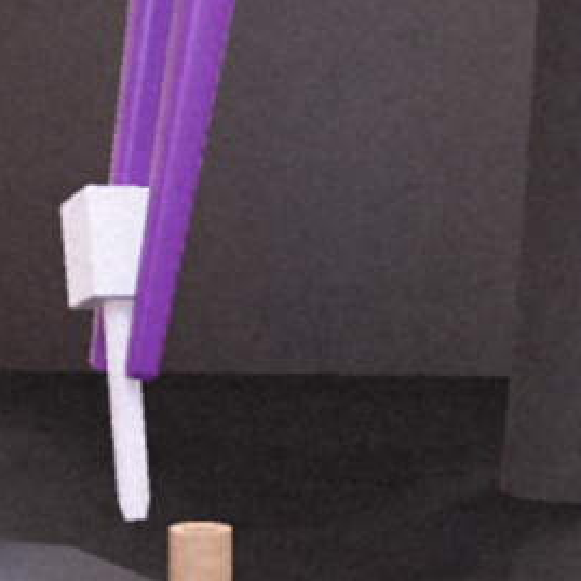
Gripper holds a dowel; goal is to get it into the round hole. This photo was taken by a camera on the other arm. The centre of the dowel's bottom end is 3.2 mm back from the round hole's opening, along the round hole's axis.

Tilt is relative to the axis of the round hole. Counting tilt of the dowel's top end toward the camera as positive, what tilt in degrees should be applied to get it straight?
10°

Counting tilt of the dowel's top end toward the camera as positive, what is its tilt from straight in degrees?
-10°

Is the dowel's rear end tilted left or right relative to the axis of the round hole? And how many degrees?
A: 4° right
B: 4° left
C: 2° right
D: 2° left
B

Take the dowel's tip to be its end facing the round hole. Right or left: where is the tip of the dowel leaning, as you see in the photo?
right

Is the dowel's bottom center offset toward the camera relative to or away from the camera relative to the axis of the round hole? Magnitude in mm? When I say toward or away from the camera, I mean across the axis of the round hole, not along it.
Can't tell exactly from this view: probably between 8.0 mm toward and 2.0 mm away. I'd look again from closer, or from another side.

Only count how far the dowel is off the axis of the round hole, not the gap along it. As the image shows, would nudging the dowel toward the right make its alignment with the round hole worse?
No

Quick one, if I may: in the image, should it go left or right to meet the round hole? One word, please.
right

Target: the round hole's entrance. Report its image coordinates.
[200, 528]

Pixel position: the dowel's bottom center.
[135, 518]

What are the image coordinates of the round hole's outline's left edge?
[182, 528]

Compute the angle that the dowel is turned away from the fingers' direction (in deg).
15°

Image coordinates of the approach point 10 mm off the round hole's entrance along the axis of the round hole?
[200, 484]

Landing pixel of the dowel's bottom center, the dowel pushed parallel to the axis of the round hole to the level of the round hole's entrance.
[135, 532]

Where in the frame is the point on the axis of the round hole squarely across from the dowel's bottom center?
[200, 514]
